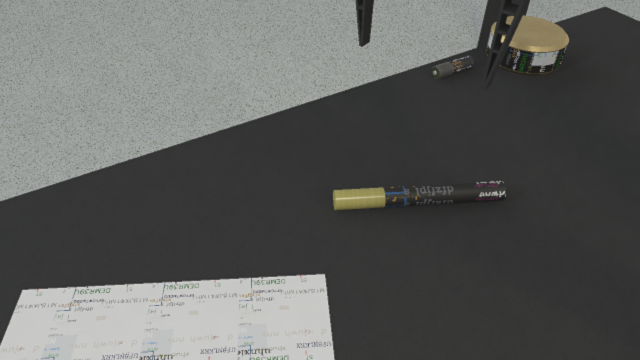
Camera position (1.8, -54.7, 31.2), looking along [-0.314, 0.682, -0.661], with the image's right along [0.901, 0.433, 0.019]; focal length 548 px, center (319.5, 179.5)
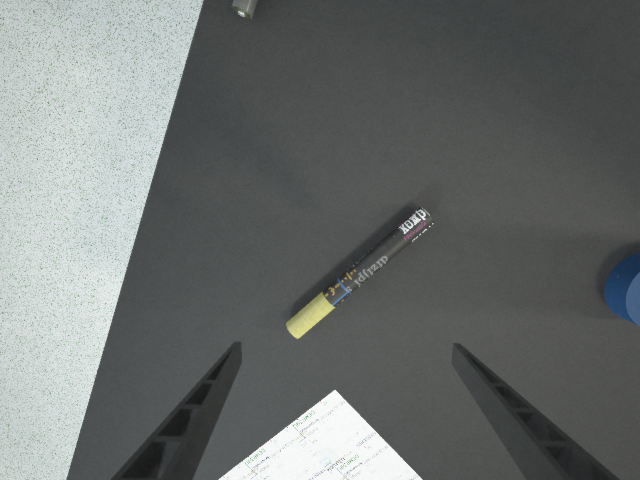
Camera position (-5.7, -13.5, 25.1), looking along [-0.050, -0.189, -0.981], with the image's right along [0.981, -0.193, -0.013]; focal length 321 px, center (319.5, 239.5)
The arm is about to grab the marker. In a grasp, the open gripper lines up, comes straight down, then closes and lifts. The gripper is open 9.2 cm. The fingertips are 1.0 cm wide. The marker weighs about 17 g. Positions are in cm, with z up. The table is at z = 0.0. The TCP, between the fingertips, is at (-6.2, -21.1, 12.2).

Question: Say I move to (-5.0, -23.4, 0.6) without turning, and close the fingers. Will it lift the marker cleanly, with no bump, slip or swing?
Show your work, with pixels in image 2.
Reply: Open fingertips: (299, 298) and (413, 298)
Their height above the table: 0.6 cm
Way in: clear.
The fingers overlap it by 1.0 cm from their tips.
Width at the pads: 2.9 cm
Once gripped, the pads press on it head-on.
Weight: about 17 g
Center of mass: (357, 275), 3.0 cm horizontally from the middle of where it's gripped
The pads can hold that.
Answer: Yes.
